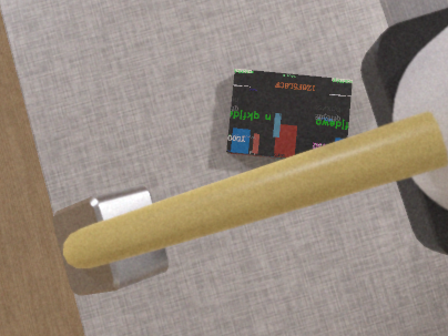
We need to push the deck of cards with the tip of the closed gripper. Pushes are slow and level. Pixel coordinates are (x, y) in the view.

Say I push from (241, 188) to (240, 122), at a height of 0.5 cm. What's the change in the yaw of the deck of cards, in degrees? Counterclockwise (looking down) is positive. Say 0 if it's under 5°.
-30
